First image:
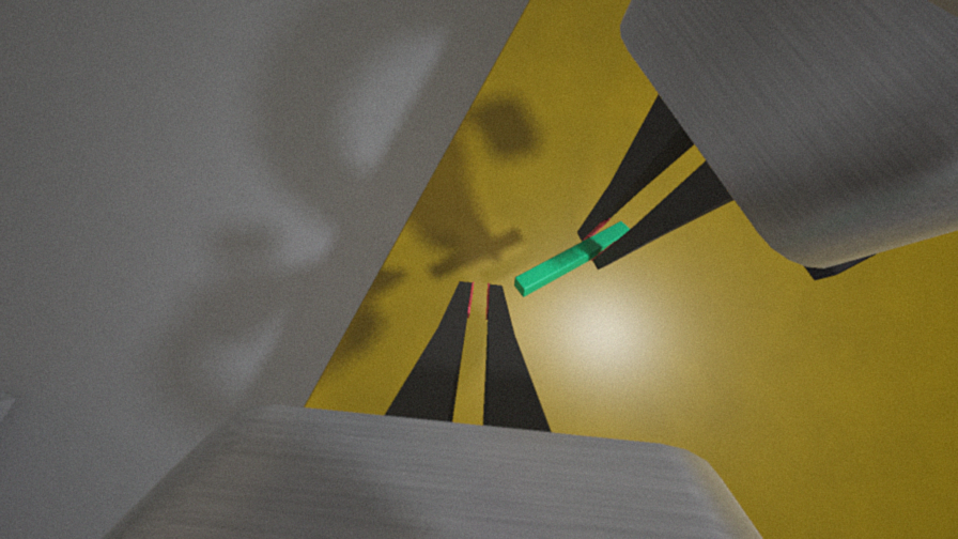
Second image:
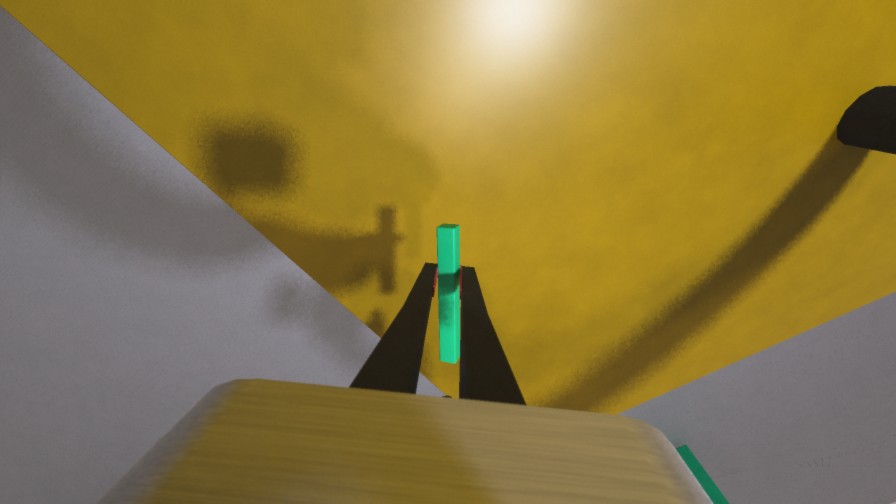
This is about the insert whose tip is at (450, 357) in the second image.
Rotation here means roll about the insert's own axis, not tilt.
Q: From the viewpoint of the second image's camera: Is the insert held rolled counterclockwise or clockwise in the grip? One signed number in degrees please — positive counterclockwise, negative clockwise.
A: -17

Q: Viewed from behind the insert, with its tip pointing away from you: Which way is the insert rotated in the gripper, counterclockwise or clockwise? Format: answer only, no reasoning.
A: clockwise

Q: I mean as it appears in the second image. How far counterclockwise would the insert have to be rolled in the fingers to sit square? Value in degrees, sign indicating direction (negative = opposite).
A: 17

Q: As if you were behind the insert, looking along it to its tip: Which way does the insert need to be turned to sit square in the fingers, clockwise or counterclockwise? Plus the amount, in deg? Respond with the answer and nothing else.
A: 17 degrees counterclockwise
